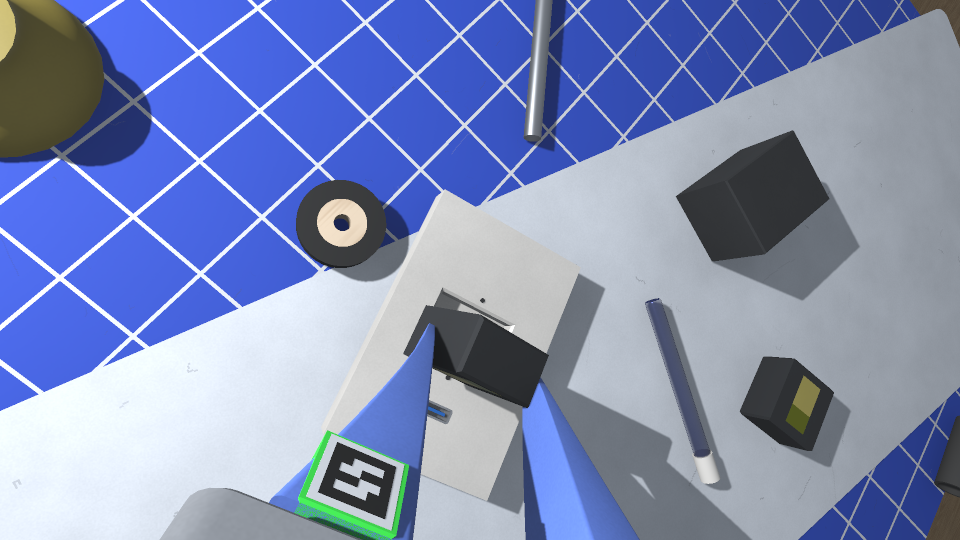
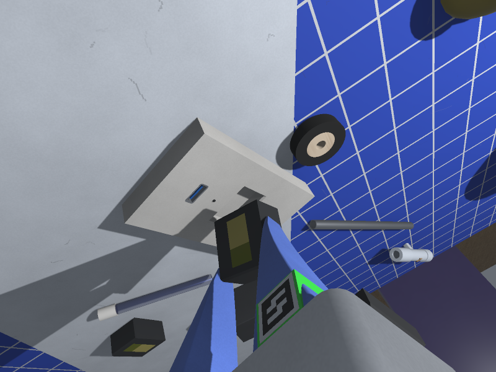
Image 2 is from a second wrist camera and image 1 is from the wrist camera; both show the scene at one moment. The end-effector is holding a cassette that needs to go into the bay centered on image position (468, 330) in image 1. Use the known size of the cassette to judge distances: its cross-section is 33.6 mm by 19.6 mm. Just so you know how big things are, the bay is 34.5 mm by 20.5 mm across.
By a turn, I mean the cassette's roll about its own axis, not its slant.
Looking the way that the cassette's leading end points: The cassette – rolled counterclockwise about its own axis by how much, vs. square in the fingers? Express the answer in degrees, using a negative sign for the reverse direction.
0
